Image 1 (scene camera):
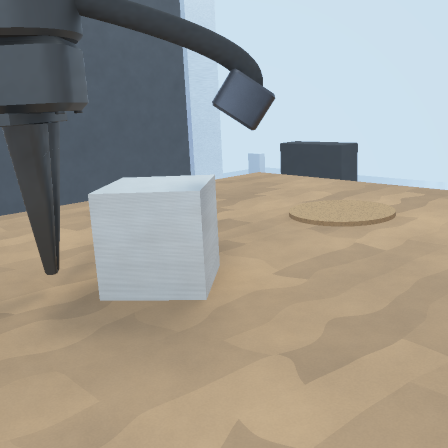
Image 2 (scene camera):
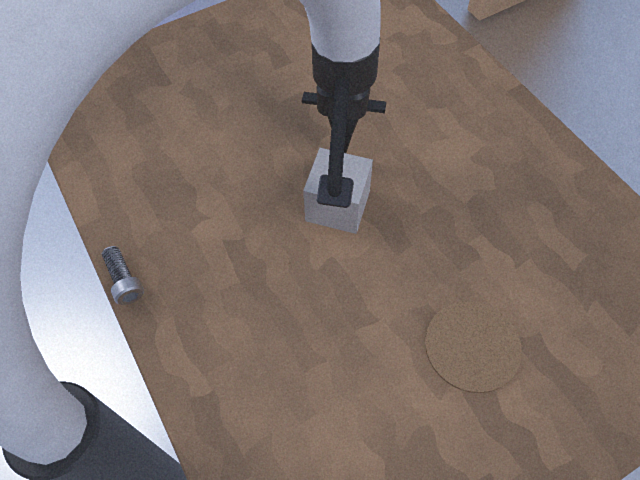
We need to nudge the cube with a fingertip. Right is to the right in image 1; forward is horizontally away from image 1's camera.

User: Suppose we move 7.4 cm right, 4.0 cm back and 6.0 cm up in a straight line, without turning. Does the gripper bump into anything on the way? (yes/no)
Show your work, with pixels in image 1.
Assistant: Path of the gripper's tip: (52, 273) to (160, 177)
Height above the table: 1.0 cm to 7.0 cm
After 3.7 cm, a finger hits the cube at (88, 194).
Answer: yes
